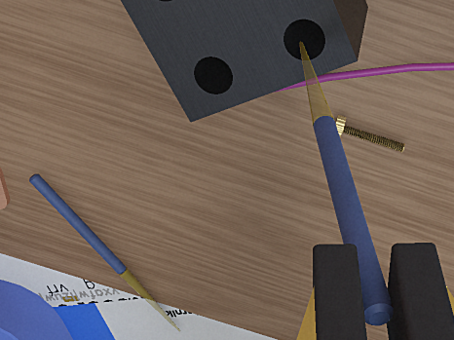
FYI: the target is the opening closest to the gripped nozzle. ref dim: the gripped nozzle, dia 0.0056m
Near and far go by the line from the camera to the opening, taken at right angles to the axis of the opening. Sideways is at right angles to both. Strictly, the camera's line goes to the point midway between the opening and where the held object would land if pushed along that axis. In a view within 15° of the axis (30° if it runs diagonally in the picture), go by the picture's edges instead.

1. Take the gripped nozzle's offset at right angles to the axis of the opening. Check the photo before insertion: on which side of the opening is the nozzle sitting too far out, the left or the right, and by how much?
The left, 0.6 mm
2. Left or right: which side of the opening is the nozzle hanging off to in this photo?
left
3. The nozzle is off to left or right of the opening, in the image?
Left
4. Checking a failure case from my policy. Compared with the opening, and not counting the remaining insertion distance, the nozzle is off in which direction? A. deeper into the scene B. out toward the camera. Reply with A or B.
A
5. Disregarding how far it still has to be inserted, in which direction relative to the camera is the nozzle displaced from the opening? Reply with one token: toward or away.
away
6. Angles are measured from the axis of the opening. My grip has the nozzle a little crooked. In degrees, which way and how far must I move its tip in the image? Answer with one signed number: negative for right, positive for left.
-15°
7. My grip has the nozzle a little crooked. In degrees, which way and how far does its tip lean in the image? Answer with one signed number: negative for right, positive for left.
15°
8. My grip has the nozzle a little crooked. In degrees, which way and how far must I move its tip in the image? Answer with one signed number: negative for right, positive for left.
-15°
